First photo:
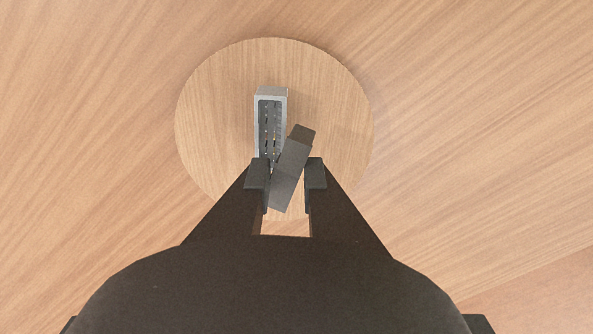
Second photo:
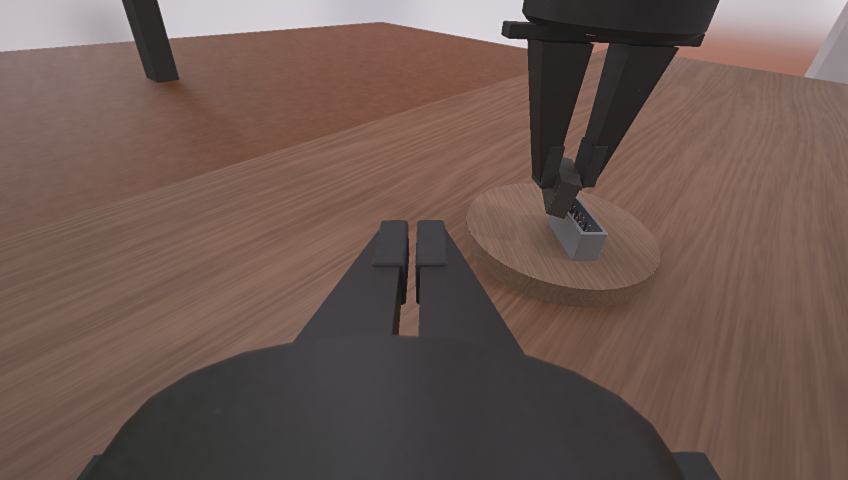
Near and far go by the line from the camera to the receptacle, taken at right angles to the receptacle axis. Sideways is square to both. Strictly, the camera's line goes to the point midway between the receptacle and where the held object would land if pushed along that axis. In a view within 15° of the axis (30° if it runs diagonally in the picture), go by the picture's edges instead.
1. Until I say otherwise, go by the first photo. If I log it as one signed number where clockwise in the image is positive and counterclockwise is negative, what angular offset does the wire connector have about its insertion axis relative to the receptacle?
15°
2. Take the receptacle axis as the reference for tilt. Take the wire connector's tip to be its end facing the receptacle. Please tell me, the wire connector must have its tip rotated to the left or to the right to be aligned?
To the left.
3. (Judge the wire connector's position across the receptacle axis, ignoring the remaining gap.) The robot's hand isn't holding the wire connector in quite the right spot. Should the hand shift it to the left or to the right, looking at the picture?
It should shift it to the left.
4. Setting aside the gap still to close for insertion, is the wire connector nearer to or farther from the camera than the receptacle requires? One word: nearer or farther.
farther
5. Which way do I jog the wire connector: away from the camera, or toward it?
toward
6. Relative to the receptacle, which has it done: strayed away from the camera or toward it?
away
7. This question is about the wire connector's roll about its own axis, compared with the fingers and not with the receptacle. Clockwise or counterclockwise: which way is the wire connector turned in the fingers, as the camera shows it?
clockwise
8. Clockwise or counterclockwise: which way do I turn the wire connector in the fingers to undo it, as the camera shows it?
counterclockwise
